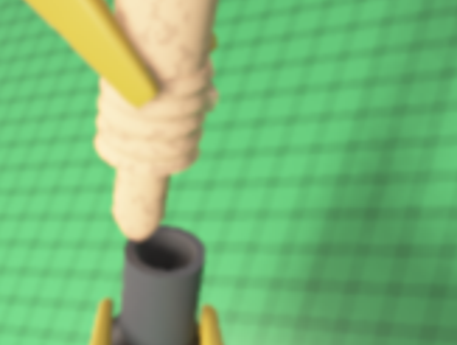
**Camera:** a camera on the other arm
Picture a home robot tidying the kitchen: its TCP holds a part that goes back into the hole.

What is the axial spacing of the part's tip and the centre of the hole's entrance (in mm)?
1.3

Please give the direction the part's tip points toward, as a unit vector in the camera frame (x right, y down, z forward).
[-0.08, 0.72, 0.69]

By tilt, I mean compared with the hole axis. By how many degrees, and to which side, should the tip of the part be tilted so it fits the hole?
2.4° to the right

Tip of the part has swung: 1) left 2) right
1

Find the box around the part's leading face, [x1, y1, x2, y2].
[122, 221, 151, 239]

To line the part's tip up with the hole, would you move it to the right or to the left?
right

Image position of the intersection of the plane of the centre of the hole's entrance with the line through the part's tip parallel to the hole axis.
(136, 237)

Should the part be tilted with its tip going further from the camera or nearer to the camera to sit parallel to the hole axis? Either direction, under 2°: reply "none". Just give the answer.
none

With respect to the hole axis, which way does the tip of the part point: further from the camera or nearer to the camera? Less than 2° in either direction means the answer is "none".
none

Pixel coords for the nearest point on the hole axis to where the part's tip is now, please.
(166, 243)

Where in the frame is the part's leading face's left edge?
(122, 228)

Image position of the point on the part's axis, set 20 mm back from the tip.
(153, 105)

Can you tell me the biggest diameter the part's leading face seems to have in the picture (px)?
28

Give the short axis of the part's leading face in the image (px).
17

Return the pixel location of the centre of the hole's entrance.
(165, 250)

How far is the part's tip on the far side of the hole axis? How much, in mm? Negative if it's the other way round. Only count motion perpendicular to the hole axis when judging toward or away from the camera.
2.3

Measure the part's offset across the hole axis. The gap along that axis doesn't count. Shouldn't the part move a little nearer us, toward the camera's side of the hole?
Yes

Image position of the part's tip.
(137, 230)

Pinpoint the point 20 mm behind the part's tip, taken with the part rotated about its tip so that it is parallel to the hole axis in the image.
(146, 106)

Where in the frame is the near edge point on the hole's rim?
(163, 269)
